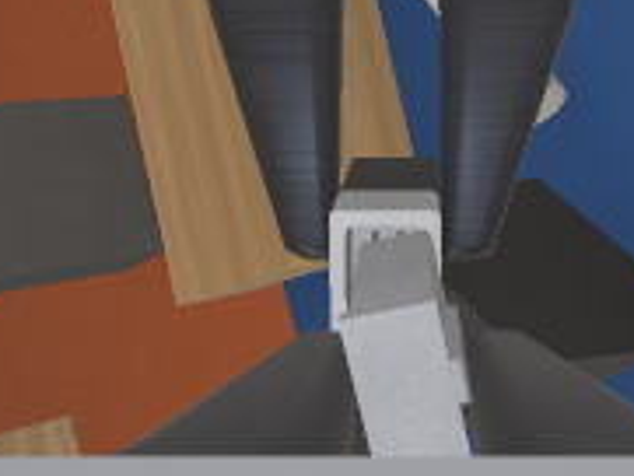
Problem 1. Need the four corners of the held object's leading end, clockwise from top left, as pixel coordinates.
(357, 243), (429, 227), (456, 347), (386, 362)

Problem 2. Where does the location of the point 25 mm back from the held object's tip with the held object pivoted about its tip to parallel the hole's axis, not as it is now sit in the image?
(403, 371)

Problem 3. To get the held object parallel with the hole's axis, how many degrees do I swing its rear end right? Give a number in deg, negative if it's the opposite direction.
-1

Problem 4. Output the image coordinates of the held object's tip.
(407, 296)

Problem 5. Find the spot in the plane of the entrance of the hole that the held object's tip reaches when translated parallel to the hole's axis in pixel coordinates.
(407, 292)

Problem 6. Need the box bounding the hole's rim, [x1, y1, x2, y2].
[344, 226, 424, 356]

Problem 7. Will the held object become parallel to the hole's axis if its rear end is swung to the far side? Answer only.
no

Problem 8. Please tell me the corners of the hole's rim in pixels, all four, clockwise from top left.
(344, 226), (424, 226), (424, 356), (346, 355)

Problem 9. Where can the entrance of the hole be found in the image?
(385, 291)

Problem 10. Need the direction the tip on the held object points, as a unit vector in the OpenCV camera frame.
[0.01, -0.24, 0.97]

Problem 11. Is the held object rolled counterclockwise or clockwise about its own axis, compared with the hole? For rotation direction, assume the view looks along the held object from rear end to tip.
counterclockwise

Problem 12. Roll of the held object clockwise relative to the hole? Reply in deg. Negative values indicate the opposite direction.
-12

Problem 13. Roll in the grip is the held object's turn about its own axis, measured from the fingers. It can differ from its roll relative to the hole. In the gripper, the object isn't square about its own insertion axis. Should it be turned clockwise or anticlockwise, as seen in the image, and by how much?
clockwise, 12°
